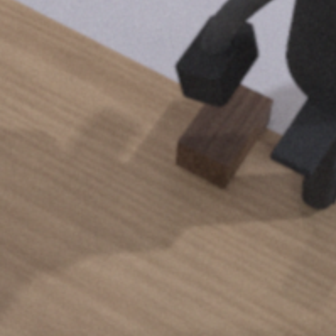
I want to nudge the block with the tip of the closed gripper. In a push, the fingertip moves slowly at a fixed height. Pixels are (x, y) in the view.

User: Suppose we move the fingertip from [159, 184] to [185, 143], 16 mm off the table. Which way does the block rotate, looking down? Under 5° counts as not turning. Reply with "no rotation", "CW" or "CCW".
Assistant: CW
